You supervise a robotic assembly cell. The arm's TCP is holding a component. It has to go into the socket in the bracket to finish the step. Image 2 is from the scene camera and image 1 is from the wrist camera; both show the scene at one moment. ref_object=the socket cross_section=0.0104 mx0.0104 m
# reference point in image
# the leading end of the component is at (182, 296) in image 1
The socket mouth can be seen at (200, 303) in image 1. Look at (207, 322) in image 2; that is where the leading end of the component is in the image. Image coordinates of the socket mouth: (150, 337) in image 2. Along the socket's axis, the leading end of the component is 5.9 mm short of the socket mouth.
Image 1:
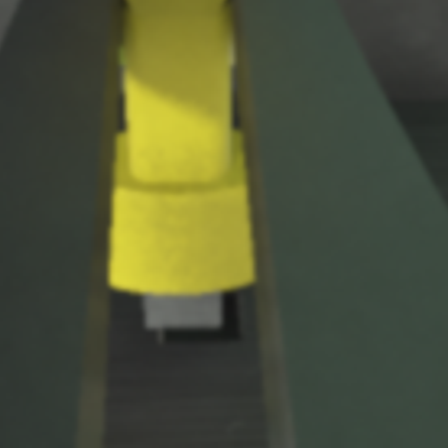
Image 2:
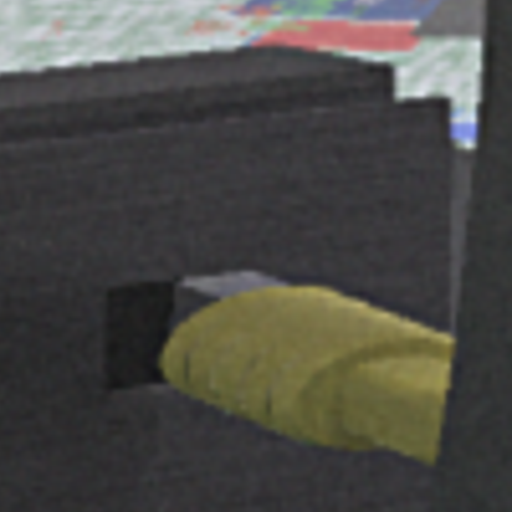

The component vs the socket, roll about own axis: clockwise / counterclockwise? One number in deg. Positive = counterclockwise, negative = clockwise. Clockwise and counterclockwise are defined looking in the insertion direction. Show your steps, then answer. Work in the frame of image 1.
Across its tip, its midline runs from (148, 297) to (217, 295)
Matched to the socket, that would run from (148, 297) to (217, 295)
So it's rolled about 0°
=> 0

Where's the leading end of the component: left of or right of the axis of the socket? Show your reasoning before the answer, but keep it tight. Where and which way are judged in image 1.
Tip at (182, 296), socket at (200, 303)
Gap along the axis ≈ 5.9 mm
Pushed straight in, it lands at (183, 319)
Its miss has a component of 17.2 px left
Scale that way ≈ 7.55 px/mm
Offset = 17.2 / 7.55 = 2.3 mm
=> left

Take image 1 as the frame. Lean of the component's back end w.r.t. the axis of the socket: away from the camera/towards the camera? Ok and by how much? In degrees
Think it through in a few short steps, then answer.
If it were straight, the component would be seen about 30° from end-on
It's seen about 35° from end-on
Its back end leans 35 - 30 = 5° away from the camera, so its tip points towards the camera
=> 5° away

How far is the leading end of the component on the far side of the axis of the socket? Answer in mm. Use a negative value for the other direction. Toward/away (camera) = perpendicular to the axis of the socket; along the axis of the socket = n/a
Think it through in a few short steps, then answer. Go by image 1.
Image 1: tip at (182, 296), socket at (200, 303)
Image 2: tip at (207, 322), socket at (150, 337)
Let g be the gap along the axis, d the offset away from image 1's camera, and s the offset to the right in image 1
s ≈ -2.3 mm
In image 1 it looks 0.9 mm out along the axis: 0.49 g + 0.87 d + 0.01 s = 0.9
In image 2 it looks -2.8 mm across the axis (down is positive): 0.96 d + 0.28 s = -2.8
Solving: g = 5.9 mm, d = -2.2 mm
=> -2.2
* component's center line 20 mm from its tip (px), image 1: (180, 194)
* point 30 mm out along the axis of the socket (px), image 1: (200, 171)
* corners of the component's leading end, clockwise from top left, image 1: (148, 268), (215, 266), (218, 325), (148, 327)
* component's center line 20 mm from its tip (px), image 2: (344, 376)
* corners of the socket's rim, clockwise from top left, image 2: (108, 290), (192, 278), (191, 384), (107, 396)
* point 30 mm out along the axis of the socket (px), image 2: (355, 389)
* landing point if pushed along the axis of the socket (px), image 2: (168, 312)
